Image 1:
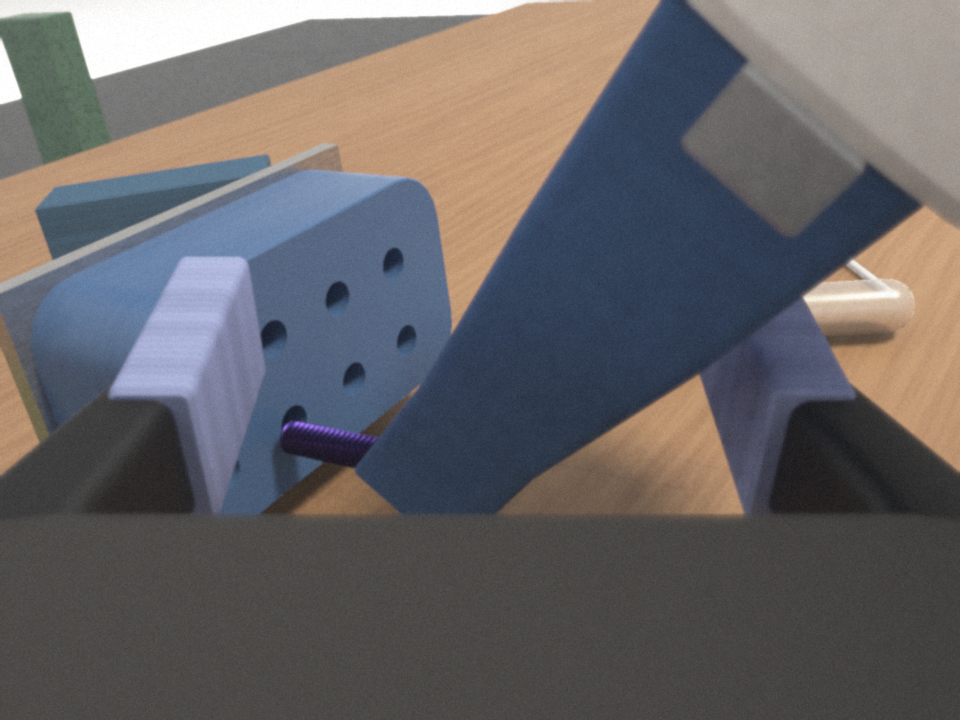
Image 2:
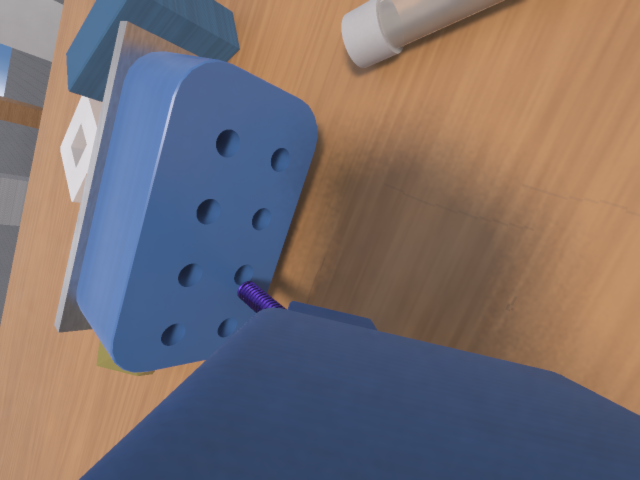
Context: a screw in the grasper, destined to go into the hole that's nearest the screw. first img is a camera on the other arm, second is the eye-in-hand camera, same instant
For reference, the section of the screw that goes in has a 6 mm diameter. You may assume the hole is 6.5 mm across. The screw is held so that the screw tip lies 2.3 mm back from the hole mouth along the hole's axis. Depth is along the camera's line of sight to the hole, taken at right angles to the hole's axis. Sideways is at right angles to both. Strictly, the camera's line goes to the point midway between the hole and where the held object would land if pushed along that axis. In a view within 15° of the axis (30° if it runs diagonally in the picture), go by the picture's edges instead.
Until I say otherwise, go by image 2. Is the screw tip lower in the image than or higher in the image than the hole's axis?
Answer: Lower
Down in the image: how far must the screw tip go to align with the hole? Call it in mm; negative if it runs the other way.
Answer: -2.9
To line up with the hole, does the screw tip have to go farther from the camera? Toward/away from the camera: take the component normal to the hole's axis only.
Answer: No
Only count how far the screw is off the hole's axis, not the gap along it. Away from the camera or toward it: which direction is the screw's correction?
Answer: Toward the camera.
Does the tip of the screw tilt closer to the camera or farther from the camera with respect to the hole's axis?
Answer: Farther
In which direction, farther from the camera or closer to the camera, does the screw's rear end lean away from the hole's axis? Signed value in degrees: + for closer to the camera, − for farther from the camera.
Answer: +3
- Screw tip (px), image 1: x=291, y=437
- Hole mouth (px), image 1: x=294, y=422
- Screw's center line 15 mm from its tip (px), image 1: x=356, y=451
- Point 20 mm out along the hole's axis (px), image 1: x=382, y=447
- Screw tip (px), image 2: x=246, y=289
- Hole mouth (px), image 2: x=244, y=275
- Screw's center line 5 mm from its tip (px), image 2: x=255, y=298
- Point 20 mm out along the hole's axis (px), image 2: x=289, y=309
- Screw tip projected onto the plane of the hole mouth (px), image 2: x=241, y=286
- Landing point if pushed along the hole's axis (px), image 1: x=281, y=434
